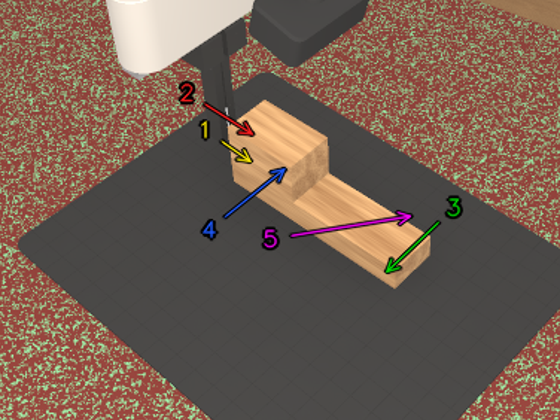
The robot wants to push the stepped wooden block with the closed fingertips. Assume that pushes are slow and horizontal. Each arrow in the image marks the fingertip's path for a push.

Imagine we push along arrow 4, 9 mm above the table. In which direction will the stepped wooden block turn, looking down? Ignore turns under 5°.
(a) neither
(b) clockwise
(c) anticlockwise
b
